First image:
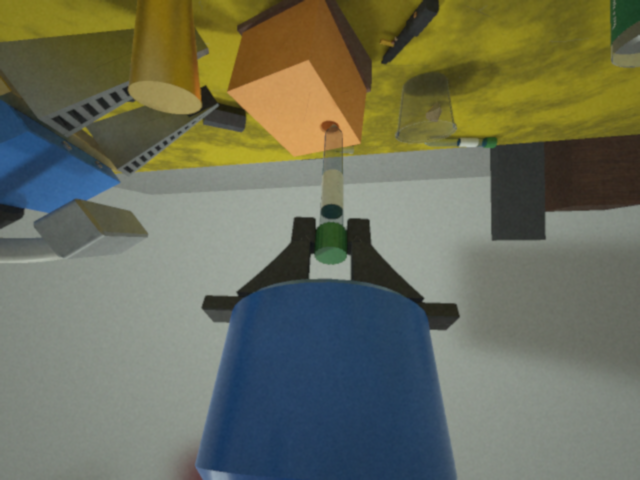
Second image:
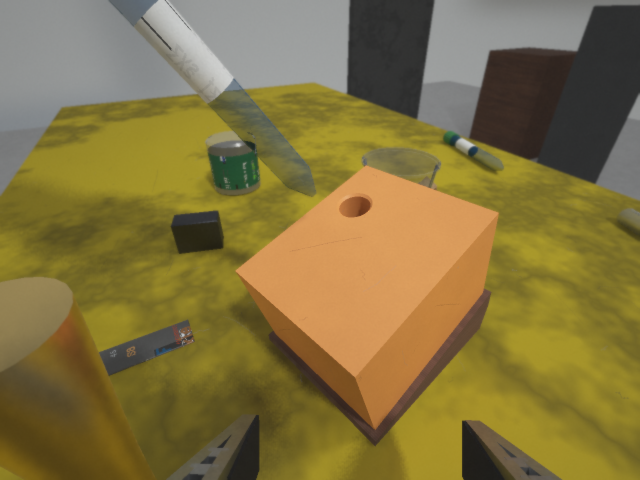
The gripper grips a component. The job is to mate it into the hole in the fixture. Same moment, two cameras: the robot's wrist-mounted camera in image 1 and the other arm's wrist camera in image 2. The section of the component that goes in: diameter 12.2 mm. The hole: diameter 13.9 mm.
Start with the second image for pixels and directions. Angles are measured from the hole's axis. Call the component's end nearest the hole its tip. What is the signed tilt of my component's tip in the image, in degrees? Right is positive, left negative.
22°
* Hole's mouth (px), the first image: [330, 127]
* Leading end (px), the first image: [334, 126]
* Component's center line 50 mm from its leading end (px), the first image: [332, 174]
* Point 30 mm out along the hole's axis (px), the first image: [324, 163]
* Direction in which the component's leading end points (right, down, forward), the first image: [0.04, -0.80, 0.59]
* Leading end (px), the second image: [313, 194]
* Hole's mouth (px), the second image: [354, 204]
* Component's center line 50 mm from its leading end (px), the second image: [226, 97]
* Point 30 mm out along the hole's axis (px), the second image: [342, 144]
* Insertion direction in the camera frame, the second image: [0.22, 0.68, 0.70]
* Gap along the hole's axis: 10.0 mm
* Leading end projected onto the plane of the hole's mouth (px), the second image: [318, 211]
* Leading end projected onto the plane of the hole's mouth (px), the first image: [335, 113]

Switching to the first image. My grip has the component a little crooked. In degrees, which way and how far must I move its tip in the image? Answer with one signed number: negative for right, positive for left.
-3°

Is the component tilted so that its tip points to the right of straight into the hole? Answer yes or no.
no
